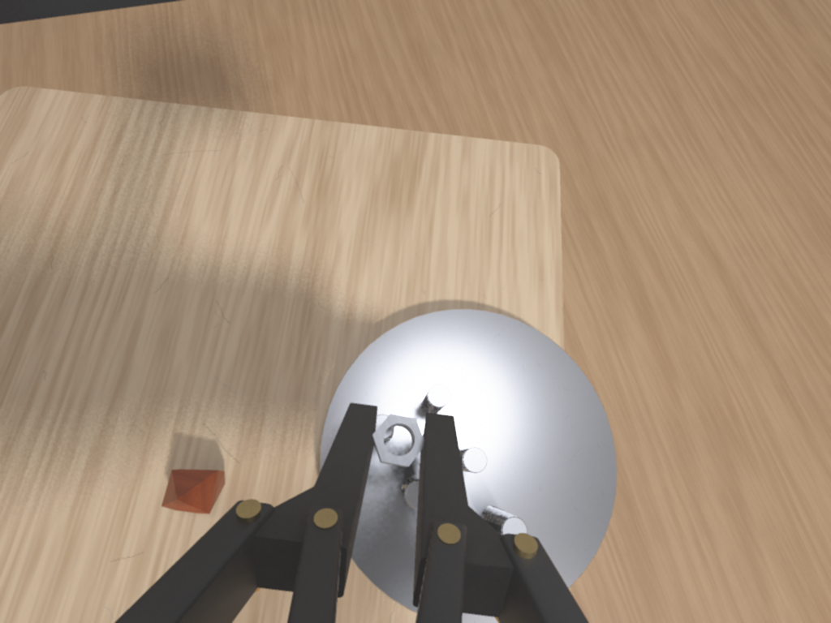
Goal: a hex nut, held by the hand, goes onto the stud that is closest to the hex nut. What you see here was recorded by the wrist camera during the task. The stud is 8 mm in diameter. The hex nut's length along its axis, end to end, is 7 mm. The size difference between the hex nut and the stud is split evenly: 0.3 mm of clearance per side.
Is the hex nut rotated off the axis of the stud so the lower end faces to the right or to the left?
Left
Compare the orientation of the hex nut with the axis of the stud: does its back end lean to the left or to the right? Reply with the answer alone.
Right
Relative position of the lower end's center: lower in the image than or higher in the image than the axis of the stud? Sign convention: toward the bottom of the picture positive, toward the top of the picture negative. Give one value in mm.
5.0
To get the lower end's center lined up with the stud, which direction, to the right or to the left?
Left
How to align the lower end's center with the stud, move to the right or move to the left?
Left
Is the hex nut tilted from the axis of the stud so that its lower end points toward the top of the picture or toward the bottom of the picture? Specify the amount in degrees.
Down, 3 degrees
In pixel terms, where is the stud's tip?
(382, 426)
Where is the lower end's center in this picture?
(397, 441)
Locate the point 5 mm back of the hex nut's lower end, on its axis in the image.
(398, 440)
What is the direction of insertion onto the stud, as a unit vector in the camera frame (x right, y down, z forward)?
[-0.06, 0.32, 0.94]
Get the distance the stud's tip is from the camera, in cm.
14.1 cm
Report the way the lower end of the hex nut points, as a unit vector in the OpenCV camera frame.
[-0.13, 0.37, 0.92]
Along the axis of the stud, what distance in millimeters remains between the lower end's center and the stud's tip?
Hard to tell from nearly end-on: about 3 to 18 mm. A look from the side would settle it.
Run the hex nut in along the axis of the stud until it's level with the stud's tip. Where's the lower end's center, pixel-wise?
(396, 442)
